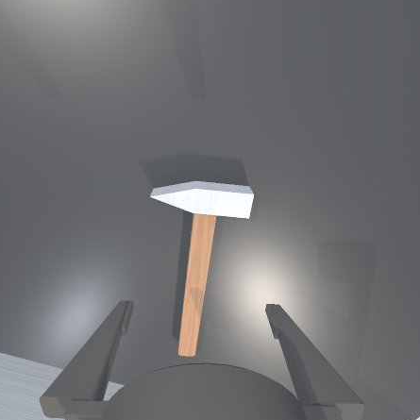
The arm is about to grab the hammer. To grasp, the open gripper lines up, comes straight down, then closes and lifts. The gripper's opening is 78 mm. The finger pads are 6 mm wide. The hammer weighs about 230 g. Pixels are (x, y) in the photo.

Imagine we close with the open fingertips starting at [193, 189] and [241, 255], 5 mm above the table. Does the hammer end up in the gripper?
No.
